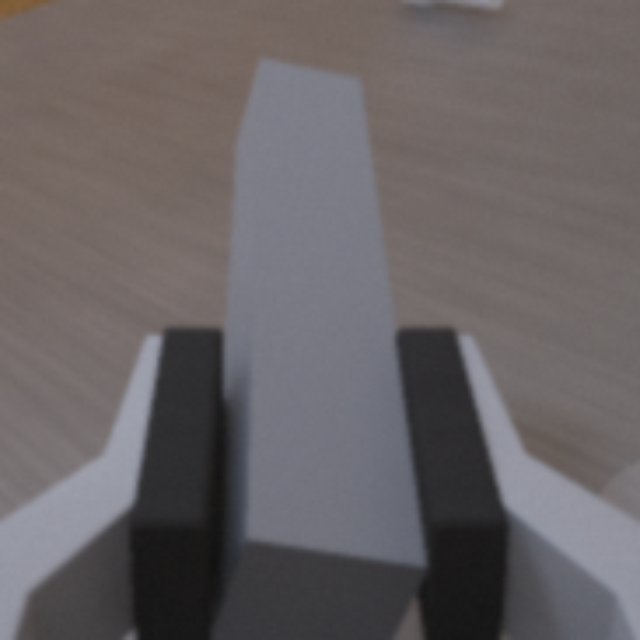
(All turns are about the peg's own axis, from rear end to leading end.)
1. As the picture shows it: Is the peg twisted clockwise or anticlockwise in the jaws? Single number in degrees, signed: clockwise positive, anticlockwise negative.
14
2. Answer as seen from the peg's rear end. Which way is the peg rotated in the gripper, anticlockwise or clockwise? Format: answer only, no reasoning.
clockwise
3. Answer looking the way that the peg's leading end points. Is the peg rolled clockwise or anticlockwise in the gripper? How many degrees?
clockwise, 14°
